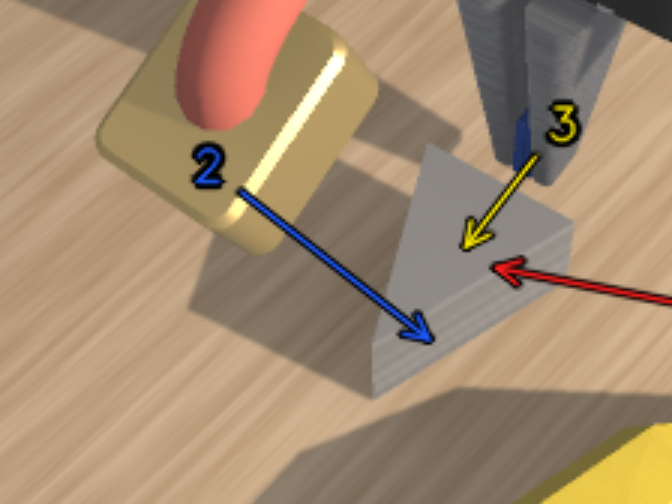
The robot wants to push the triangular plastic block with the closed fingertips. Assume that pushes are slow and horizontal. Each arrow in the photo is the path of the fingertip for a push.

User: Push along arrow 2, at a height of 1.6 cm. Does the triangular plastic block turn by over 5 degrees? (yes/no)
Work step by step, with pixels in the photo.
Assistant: The push goes from (241, 191) to (428, 339).
In the photo, it goes mostly right.
The center of mass is at (457, 263). Projected to the push's height, it's at (458, 252).
The push's line passes below the center of mass.
Pushing right, below the center of mass, turns it counterclockwise.
Answer: yes
